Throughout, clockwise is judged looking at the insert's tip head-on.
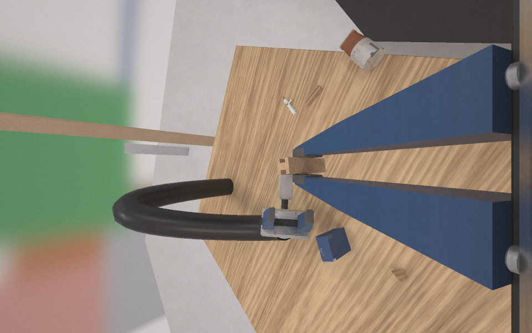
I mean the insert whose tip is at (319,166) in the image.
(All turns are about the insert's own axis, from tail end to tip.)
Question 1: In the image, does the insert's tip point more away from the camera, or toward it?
Away

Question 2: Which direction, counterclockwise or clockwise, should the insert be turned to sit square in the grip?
Counterclockwise
